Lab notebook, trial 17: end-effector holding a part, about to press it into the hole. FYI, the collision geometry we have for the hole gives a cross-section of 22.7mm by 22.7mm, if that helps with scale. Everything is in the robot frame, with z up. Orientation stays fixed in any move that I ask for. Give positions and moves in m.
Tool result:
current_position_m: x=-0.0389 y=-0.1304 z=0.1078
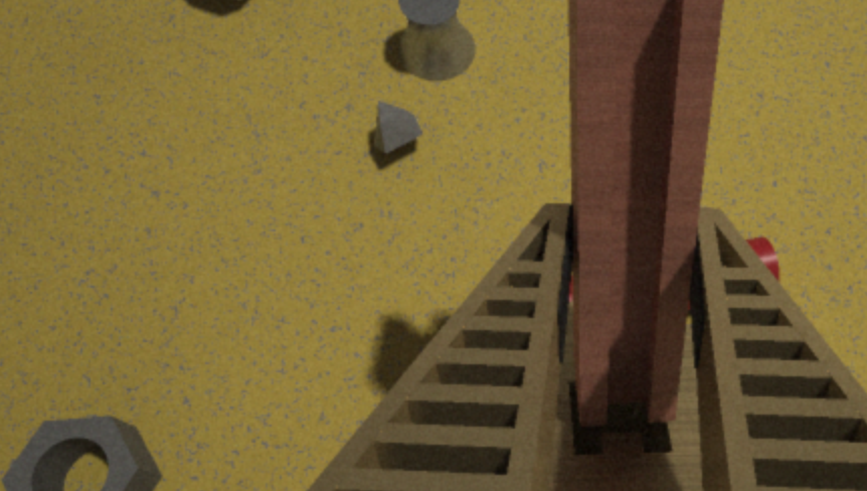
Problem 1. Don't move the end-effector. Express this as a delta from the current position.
x=0.0000 y=0.0000 z=0.0000
